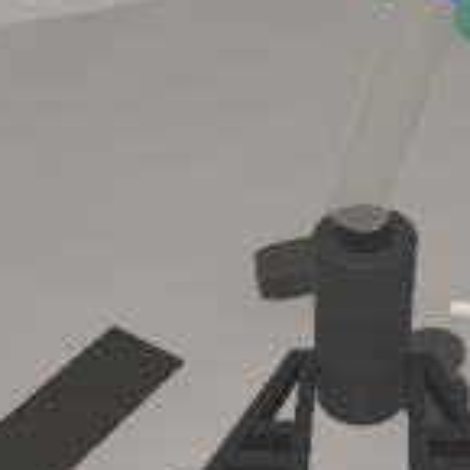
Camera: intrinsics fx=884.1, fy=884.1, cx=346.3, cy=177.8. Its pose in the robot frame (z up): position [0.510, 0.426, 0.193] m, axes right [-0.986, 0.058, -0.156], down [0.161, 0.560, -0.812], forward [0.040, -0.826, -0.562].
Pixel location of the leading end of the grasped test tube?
(354, 213)

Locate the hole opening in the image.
(365, 233)

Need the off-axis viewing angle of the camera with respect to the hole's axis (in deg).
52.3

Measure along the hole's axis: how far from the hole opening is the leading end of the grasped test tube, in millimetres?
15.4 mm

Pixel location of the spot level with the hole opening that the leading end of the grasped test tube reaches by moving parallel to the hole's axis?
(352, 305)

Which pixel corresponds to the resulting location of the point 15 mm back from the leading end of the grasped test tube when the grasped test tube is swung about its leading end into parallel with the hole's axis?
(355, 110)

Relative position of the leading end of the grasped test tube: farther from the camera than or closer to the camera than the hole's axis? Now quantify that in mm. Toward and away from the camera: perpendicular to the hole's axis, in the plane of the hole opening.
16.0 mm closer

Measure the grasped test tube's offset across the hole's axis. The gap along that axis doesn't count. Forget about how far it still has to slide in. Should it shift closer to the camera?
No

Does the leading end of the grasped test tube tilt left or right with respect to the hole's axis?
left

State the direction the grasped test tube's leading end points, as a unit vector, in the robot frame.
[0.42, 0.02, -0.91]

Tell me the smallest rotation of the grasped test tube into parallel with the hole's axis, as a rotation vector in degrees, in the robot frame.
[-1, 16, 0]

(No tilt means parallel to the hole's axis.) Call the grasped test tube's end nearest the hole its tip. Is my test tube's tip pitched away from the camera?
No.

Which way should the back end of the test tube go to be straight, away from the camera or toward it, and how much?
Toward the camera, 2.6 degrees.

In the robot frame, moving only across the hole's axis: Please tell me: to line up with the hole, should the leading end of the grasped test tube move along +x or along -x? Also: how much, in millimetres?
2.9 mm -x
